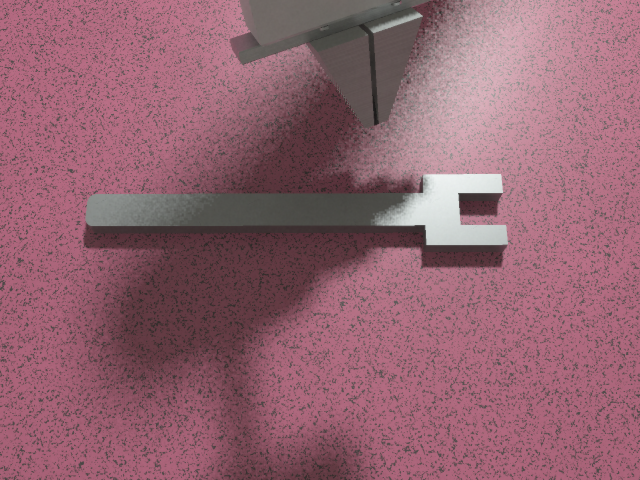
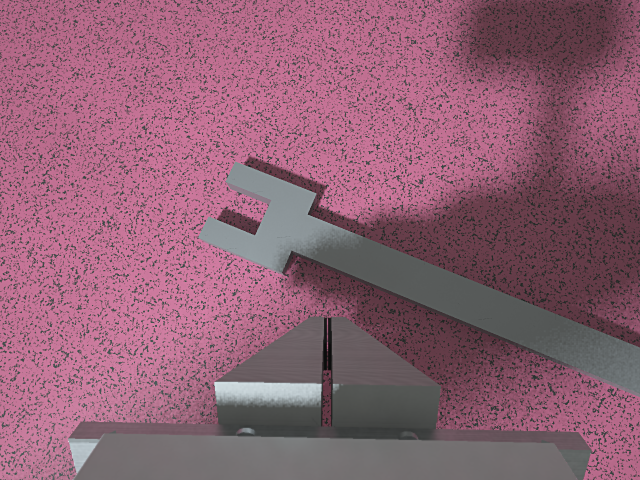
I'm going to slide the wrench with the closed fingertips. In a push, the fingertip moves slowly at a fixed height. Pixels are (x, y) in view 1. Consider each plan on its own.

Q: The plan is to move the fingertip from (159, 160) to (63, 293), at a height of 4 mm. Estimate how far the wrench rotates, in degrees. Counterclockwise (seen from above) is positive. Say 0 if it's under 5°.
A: 16

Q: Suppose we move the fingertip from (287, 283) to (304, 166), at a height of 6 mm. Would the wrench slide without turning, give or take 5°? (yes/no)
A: no

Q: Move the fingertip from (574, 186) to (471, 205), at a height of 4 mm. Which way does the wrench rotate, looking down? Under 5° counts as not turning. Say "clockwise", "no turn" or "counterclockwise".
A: no turn

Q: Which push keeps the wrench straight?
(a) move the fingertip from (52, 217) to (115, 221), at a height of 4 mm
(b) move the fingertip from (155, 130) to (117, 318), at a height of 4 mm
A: (a)

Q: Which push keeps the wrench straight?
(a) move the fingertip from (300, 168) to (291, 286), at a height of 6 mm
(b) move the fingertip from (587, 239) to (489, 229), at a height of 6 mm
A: (b)

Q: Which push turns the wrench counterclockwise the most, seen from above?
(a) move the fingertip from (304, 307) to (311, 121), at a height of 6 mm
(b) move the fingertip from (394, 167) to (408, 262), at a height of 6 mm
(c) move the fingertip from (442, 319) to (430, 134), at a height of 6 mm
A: (c)
